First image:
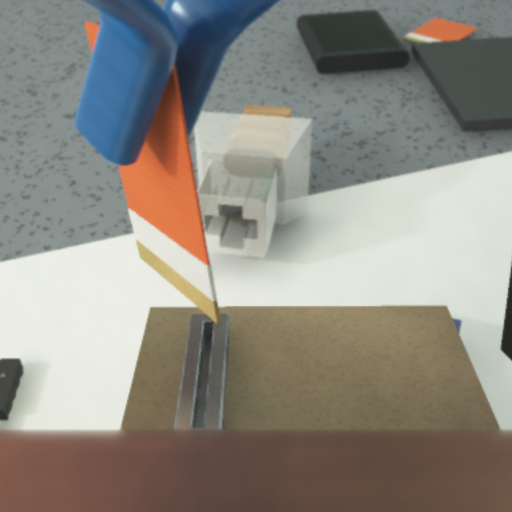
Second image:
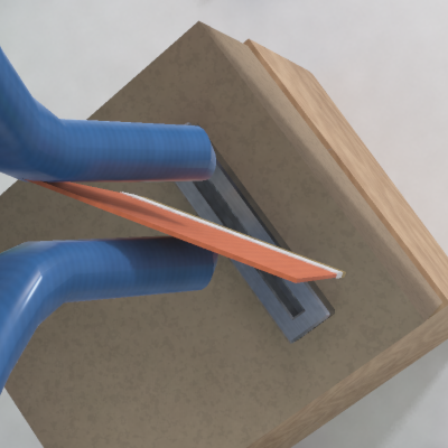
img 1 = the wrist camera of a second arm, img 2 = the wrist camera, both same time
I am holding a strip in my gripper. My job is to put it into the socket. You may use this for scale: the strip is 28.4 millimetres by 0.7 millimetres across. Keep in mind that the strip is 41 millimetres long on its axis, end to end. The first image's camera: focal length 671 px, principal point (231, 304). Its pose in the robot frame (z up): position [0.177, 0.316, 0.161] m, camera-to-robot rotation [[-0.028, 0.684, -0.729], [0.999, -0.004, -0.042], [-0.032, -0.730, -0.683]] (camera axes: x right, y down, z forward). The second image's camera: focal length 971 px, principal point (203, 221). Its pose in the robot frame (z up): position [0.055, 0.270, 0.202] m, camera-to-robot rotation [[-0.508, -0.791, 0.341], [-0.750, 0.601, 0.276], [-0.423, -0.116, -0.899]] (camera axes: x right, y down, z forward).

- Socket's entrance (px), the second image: (237, 231)
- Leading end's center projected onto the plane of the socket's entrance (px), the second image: (271, 231)
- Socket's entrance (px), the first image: (203, 368)
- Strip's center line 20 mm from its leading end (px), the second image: (204, 231)
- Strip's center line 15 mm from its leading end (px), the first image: (159, 204)
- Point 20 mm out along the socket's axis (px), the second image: (191, 237)

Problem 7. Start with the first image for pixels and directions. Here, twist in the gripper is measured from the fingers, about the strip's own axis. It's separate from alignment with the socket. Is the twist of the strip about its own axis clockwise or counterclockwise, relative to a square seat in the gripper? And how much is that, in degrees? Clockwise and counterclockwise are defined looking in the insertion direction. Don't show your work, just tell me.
21° clockwise

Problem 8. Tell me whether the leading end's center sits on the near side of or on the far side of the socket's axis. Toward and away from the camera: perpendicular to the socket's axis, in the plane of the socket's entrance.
Far side

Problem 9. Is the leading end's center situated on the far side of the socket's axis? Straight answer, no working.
Yes
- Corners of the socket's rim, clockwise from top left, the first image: (204, 320), (213, 320), (203, 426), (191, 426)

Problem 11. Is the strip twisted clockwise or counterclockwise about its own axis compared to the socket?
Counterclockwise

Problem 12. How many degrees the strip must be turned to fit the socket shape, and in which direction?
33° clockwise
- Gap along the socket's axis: 1.5 cm
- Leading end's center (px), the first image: (176, 286)

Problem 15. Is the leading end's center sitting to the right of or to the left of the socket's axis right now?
Left

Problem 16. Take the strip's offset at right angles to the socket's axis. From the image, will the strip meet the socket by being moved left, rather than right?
No

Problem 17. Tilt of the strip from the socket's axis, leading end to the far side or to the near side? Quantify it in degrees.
1° to the near side
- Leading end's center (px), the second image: (241, 235)

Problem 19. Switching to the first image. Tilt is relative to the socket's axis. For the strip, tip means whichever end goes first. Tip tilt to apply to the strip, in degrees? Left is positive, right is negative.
+6°

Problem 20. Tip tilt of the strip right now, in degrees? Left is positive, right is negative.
-6°
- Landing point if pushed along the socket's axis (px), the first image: (182, 357)

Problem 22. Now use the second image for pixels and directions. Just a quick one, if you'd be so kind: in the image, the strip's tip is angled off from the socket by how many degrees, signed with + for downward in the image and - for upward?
+3°

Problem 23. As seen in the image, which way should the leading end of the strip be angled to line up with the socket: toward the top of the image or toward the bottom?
top
